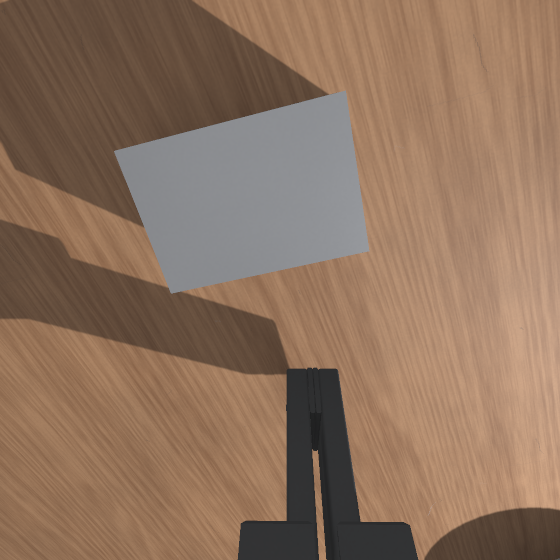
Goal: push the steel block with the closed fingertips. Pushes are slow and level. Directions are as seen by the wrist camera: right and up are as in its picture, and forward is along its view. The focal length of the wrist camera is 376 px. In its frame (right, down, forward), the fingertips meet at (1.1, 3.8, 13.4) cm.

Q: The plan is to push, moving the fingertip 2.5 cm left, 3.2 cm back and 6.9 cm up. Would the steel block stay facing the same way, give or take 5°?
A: No.

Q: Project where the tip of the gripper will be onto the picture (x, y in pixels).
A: (230, 167)

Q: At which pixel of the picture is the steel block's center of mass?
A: (253, 190)
